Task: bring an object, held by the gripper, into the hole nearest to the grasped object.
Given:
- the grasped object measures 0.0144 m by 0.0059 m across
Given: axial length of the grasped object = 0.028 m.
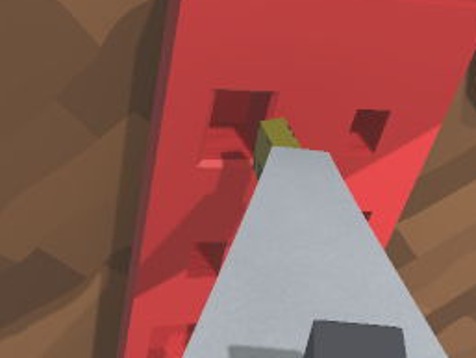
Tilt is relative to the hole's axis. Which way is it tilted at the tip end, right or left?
left
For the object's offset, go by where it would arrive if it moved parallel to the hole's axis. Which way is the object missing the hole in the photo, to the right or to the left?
It's missing it to the right.
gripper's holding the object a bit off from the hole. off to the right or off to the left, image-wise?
to the right
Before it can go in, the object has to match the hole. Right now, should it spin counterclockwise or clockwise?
clockwise
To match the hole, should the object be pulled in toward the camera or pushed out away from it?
Pushed out
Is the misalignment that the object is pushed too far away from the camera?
No
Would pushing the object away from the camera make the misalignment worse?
No
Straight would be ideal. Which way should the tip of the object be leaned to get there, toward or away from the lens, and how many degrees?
Away from the lens, 4°
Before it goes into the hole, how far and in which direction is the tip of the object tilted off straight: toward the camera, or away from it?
4° toward the camera
